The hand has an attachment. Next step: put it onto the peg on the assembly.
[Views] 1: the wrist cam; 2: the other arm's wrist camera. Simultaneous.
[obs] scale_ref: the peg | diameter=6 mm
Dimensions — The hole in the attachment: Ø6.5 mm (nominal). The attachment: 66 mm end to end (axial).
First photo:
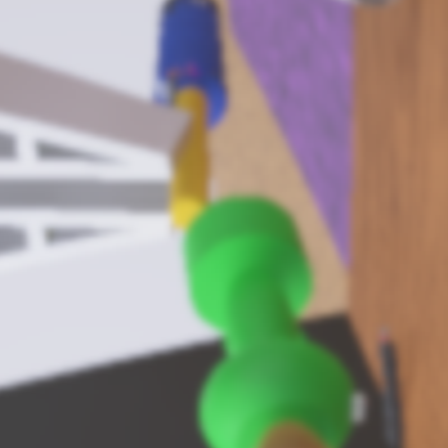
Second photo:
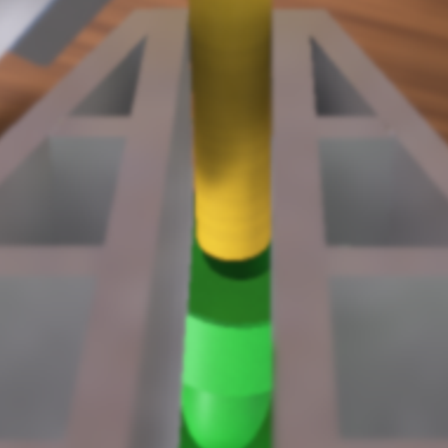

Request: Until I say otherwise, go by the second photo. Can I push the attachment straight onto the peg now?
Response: No. Tilt the attachment's rear end 4° to the right and 6° nearer to the camera, pivoting on its leading end. Shift the attachment 6.9 mm nearer to the camera. Then slide it straight on.
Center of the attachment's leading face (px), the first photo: [241, 243]
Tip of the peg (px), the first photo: [190, 217]
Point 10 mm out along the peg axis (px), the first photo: [190, 251]
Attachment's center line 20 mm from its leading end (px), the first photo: [262, 335]
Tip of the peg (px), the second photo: [234, 238]
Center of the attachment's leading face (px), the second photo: [239, 251]
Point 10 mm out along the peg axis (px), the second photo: [235, 322]
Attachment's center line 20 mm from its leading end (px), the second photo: [226, 383]
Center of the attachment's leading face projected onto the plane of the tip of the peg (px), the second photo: [238, 182]
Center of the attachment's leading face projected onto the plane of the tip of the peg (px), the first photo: [238, 215]

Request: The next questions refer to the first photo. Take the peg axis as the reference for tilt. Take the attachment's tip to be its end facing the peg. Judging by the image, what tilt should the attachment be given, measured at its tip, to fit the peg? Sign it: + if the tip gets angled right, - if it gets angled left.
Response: 5°

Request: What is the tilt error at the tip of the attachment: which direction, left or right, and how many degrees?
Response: Left, 5°
